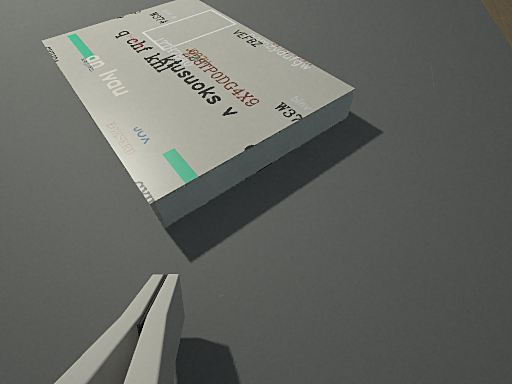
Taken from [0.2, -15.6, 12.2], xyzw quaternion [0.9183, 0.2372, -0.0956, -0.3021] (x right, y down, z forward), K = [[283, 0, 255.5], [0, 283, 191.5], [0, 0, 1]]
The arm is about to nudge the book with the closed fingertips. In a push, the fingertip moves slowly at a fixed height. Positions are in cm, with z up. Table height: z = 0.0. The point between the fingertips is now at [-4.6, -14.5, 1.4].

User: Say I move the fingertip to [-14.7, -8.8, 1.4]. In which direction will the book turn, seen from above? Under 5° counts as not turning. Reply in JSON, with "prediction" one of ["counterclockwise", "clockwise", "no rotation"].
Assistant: {"prediction": "no rotation"}

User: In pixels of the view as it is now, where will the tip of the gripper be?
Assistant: [100, 126]
